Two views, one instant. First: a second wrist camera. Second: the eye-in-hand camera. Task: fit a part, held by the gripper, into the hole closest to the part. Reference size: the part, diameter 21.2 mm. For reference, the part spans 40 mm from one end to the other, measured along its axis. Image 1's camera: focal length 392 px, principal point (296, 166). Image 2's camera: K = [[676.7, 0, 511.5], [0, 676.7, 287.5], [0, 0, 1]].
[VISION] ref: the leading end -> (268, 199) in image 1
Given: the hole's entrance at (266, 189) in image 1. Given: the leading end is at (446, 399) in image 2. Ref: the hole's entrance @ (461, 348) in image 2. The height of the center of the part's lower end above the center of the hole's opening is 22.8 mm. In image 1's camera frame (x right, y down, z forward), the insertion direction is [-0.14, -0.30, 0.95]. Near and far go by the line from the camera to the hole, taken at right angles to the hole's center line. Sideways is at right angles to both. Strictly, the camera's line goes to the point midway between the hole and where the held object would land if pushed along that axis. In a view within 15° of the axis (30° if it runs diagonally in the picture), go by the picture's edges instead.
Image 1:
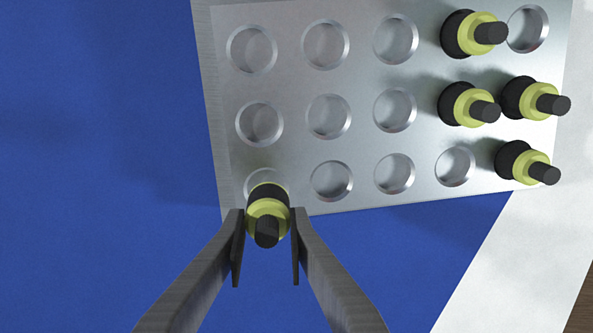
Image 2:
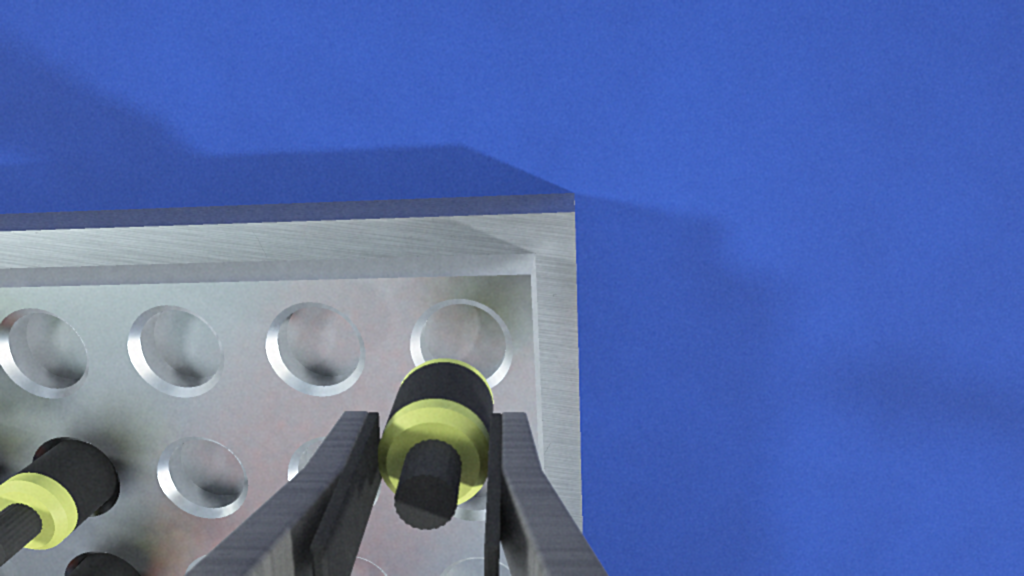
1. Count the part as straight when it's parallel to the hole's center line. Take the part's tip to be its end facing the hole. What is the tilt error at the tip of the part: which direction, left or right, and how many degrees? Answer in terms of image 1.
Right, 6°
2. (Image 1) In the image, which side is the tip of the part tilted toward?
Right
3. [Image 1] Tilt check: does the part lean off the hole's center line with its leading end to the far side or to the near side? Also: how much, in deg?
1 degree to the near side
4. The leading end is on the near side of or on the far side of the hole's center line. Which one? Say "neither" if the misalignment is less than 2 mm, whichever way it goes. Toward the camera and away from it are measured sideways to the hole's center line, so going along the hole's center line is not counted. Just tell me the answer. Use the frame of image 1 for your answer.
near side
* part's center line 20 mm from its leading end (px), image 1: (267, 216)
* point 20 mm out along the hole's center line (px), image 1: (268, 202)
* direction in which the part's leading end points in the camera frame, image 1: [-0.04, -0.33, 0.94]
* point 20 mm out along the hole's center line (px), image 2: (447, 381)
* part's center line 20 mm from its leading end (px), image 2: (437, 443)
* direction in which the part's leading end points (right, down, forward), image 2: [-0.01, -0.27, 0.96]
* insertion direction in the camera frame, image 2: [0.09, -0.30, 0.95]
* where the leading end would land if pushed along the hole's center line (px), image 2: (462, 358)
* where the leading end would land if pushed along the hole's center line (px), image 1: (266, 184)
